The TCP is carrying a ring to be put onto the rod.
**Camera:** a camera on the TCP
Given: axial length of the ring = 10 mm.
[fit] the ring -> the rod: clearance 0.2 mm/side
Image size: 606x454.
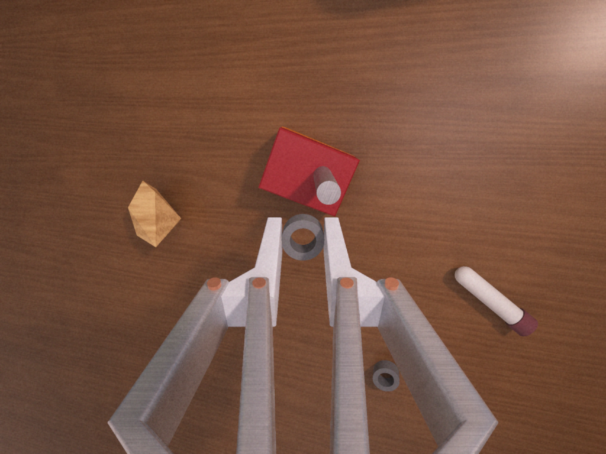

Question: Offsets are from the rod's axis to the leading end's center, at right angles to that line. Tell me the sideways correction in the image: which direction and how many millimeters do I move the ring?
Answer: Right, 14.7 mm
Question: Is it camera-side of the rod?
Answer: No.
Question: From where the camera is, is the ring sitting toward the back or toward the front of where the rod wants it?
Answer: back
